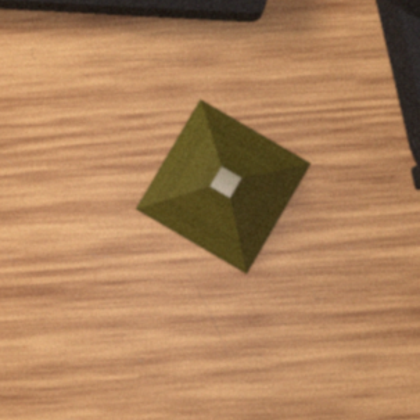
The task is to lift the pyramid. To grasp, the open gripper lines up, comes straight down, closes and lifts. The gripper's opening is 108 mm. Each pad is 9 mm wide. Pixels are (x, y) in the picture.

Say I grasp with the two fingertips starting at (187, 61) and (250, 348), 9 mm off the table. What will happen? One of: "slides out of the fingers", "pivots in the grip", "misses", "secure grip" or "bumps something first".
slides out of the fingers
